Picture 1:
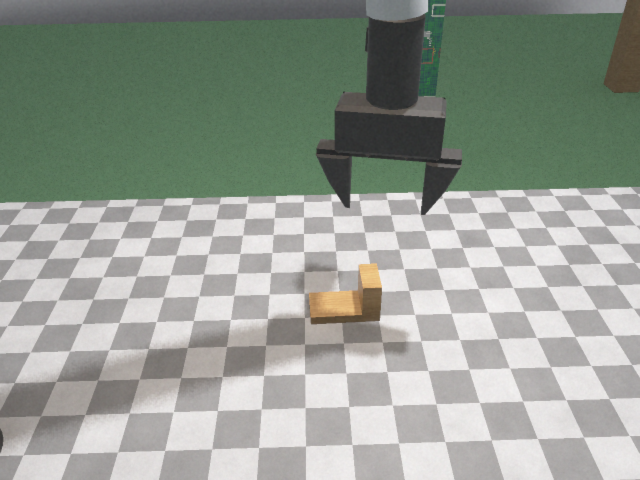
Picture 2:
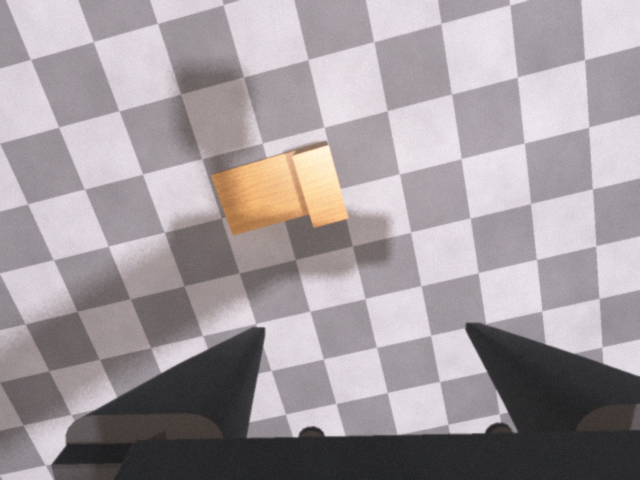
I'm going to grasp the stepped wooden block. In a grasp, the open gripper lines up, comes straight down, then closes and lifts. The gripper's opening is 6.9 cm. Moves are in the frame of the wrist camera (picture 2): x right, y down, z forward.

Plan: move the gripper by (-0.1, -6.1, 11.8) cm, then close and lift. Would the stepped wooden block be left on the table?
No

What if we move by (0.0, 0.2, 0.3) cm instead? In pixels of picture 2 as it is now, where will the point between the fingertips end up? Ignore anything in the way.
(364, 332)

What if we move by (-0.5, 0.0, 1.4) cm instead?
(348, 320)

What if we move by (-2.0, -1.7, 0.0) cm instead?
(308, 279)

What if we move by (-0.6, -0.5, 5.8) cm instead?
(340, 293)
